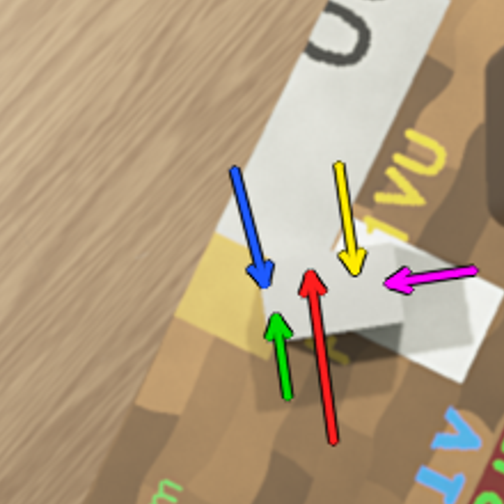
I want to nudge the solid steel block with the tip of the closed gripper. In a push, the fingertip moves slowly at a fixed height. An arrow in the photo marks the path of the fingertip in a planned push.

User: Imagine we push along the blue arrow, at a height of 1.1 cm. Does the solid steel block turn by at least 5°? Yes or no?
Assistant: Yes
